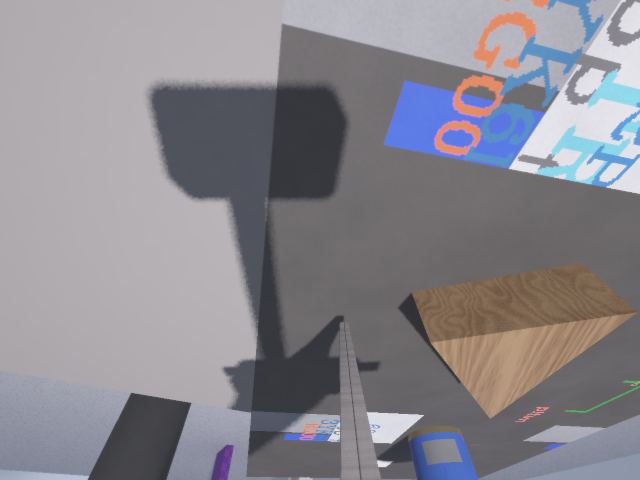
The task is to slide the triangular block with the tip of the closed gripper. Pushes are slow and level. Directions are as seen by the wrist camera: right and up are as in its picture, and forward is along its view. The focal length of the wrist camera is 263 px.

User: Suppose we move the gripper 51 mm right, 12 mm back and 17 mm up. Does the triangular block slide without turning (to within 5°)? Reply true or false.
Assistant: false

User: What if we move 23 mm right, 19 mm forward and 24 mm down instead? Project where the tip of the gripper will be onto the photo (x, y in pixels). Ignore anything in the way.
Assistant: (380, 355)

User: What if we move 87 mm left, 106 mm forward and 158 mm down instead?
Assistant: (238, 458)

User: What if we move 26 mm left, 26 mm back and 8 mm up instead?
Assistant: (286, 324)
